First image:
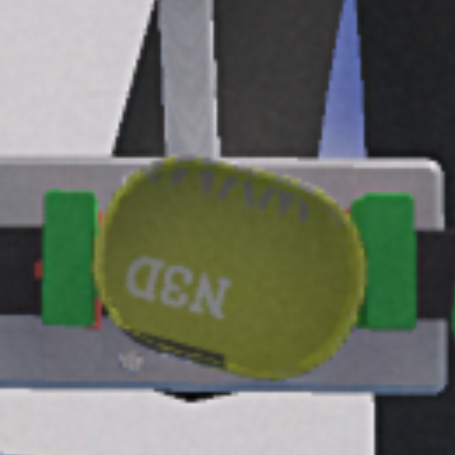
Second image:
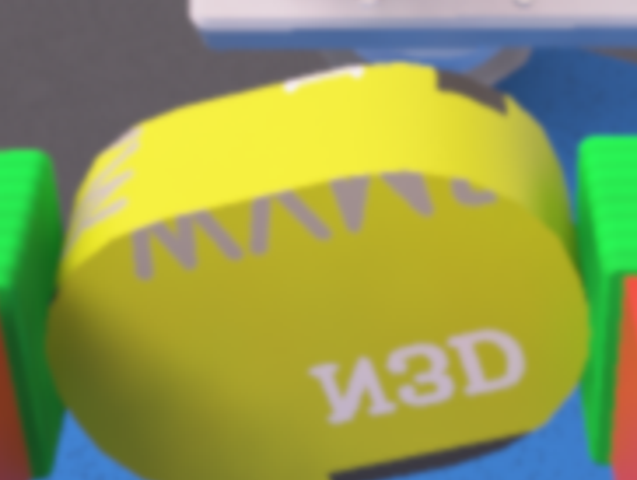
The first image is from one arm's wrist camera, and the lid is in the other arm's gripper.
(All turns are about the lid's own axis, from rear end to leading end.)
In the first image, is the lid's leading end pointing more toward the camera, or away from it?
Toward

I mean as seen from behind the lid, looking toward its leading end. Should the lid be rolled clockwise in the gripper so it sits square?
Yes
